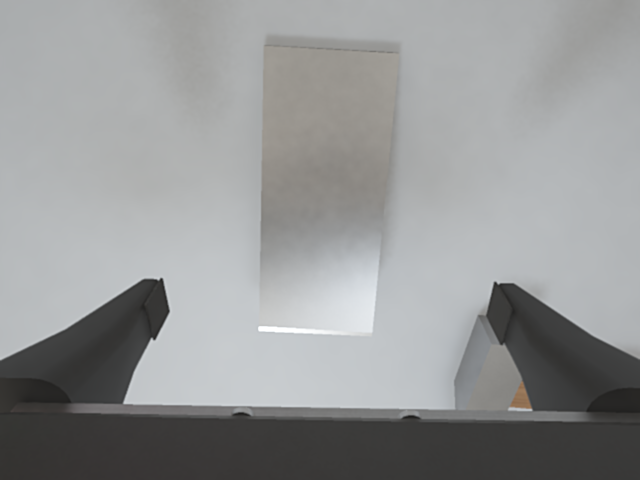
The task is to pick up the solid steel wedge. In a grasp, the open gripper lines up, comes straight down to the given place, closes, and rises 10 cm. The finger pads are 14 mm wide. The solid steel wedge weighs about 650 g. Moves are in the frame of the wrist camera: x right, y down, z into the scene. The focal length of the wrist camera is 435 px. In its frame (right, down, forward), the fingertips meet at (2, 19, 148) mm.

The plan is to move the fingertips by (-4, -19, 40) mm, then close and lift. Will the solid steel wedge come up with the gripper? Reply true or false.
true
